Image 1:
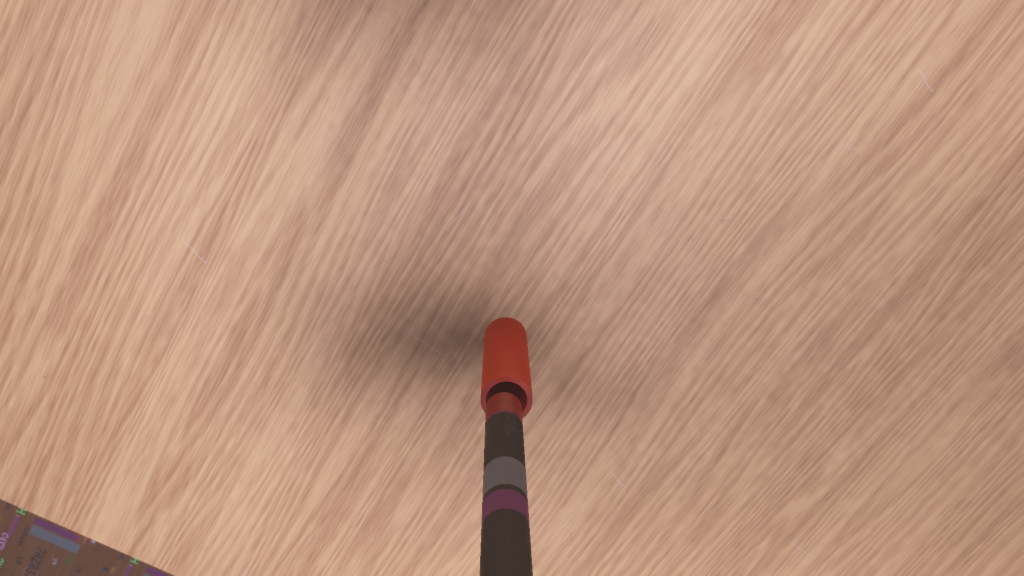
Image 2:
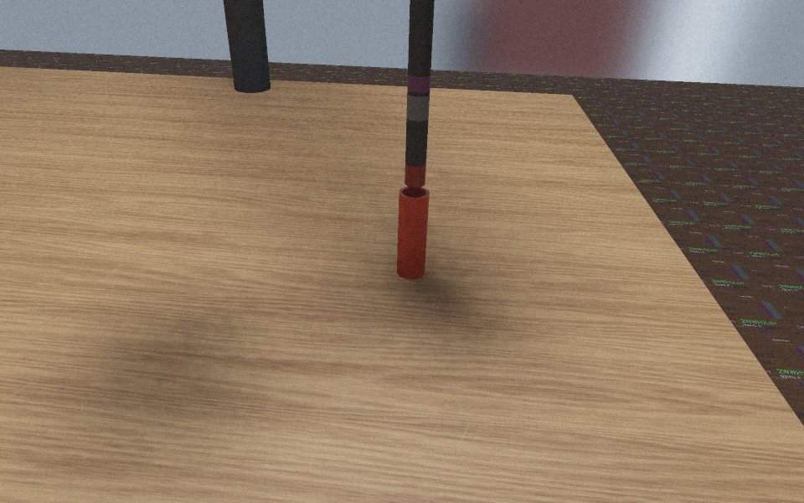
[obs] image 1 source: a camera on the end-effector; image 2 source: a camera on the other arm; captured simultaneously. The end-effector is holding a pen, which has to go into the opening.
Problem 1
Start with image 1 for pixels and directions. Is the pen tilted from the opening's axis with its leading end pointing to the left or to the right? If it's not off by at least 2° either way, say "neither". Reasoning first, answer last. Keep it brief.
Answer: Leading end at [503, 406]
50 mm back along its center line: [505, 515]
If it were straight, that would be at [504, 516]
The difference has a component of 0.8 px to the right
At about 4.5 px/mm, that's 0.8 / 4.5 = 0.2 mm
Its tail end leans asin(0.2 / 50) = 0° that way
So: neither
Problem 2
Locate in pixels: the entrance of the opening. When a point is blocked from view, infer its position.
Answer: [506, 400]
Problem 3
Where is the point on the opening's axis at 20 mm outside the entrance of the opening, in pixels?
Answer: [507, 435]
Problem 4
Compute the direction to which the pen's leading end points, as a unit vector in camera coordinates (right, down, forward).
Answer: [-0.03, -0.31, 0.95]
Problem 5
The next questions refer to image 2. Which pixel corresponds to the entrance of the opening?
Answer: [414, 192]
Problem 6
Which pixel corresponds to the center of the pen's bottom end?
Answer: [414, 184]
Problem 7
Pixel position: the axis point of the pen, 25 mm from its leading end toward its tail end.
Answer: [416, 137]
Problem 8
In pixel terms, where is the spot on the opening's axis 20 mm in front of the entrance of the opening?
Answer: [415, 155]
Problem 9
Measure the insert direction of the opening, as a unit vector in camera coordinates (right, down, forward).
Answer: [-0.02, 0.86, 0.52]
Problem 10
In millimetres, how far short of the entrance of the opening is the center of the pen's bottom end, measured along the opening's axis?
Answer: 4.5 mm
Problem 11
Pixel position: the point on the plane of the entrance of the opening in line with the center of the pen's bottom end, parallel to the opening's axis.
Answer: [414, 193]
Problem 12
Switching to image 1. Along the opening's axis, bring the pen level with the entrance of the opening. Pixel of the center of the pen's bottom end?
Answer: [503, 399]
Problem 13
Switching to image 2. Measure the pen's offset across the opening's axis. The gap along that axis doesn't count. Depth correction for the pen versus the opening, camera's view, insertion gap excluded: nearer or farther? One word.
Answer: farther
